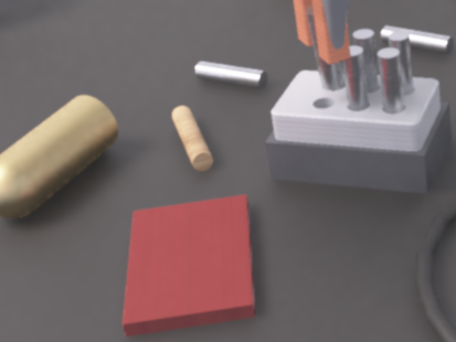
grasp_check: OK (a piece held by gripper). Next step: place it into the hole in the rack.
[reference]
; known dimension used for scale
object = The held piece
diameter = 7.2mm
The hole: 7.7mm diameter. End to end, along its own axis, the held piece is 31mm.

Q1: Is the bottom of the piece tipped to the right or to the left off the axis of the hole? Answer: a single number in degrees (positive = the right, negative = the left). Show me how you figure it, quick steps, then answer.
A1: Bottom at [331, 84]
10 mm back along its center line: [327, 60]
If it were straight, that would be at [328, 58]
The difference has a component of 1.7 px to the left
At about 2.96 px/mm, that's 1.7 / 2.96 = 0.6 mm
Its tail end leans asin(0.6 / 10) = 3° that way, so its bottom points to the right
Answer: 3

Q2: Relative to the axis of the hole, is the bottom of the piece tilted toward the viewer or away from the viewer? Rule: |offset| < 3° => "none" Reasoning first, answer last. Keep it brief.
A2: Bottom at [331, 84]
10 mm back along its center line: [327, 60]
If it were straight, that would be at [328, 58]
The difference has a component of 1.6 px toward the viewer
At about 1.35 px/mm, that's 1.6 / 1.35 = 1.2 mm
Its tail end leans asin(1.2 / 10) = 7° that way, so its bottom points away from the viewer
Answer: away

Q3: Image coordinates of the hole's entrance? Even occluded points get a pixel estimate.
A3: [323, 103]

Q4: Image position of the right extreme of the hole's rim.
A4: [334, 101]

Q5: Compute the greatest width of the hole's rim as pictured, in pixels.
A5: 22

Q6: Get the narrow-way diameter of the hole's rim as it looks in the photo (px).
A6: 11

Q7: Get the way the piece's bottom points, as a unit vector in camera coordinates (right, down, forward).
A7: [0.15, 0.82, 0.55]

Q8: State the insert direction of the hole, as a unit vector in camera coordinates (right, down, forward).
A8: [0.11, 0.88, 0.45]

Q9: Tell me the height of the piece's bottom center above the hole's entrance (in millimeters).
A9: 6.2

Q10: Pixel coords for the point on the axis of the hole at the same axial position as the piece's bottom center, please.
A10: [321, 87]

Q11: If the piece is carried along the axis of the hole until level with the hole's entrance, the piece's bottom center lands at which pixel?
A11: [333, 99]
